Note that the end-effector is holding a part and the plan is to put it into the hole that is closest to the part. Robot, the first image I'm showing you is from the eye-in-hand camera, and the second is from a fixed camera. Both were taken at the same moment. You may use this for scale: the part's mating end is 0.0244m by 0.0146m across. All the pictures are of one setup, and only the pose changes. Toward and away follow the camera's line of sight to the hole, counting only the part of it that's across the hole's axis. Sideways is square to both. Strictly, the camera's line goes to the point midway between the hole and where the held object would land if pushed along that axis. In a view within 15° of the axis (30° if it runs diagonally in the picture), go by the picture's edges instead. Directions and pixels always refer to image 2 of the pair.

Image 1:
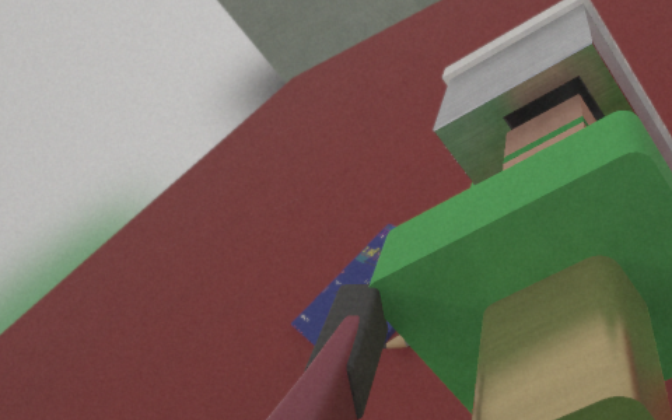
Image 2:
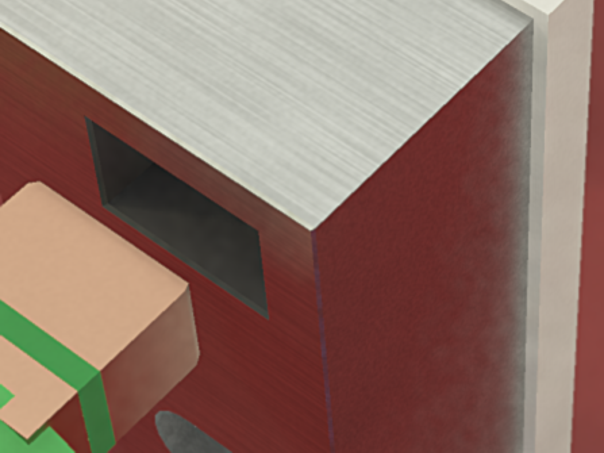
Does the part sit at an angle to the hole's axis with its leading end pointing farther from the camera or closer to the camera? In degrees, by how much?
0 degrees
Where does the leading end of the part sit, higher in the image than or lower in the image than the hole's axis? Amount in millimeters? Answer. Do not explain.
0 mm
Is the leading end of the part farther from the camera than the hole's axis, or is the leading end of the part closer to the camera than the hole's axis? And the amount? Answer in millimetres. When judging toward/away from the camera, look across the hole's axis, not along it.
1 mm closer
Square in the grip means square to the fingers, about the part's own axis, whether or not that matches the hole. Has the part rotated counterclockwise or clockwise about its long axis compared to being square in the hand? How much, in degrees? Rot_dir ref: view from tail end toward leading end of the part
29 degrees counterclockwise
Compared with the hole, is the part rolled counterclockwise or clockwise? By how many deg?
0 degrees
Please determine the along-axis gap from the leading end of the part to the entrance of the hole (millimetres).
10

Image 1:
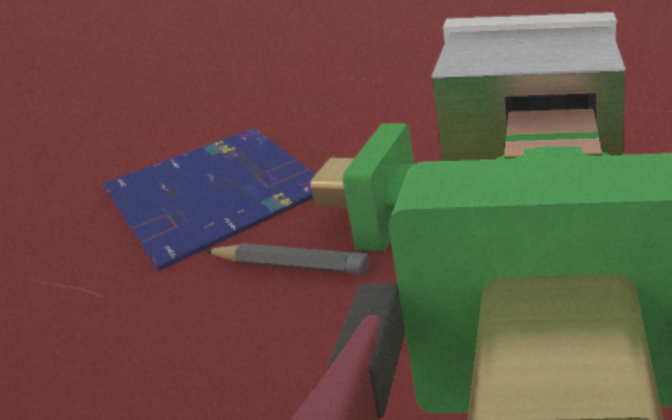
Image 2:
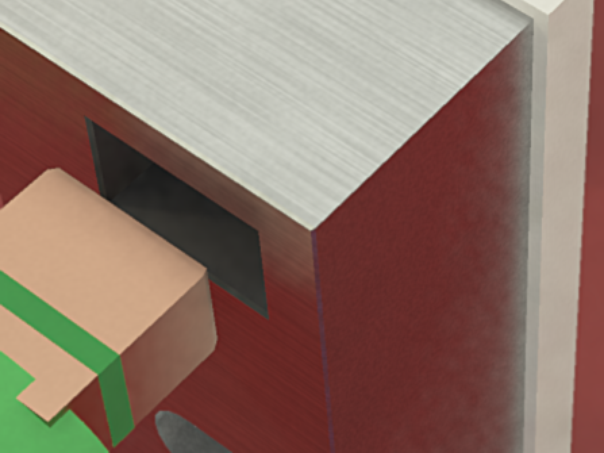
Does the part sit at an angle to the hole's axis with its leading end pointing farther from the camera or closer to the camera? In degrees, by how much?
0 degrees
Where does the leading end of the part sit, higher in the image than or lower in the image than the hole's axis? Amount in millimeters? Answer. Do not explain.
0 mm
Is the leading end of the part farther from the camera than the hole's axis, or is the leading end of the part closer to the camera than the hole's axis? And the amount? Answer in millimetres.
0 mm
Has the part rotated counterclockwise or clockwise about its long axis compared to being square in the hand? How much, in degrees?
0 degrees
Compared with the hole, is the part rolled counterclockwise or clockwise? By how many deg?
0 degrees
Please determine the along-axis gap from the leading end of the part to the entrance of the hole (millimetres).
7
